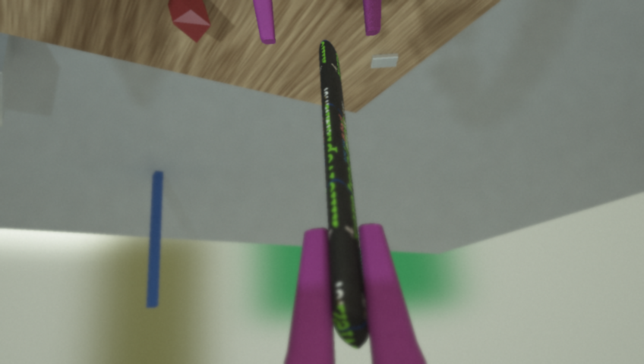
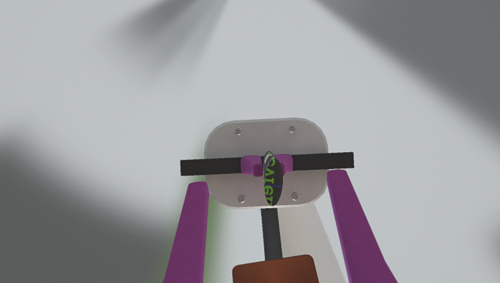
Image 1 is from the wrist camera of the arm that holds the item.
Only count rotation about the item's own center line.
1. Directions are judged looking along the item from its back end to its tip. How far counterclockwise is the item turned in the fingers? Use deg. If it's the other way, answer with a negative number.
+6.5
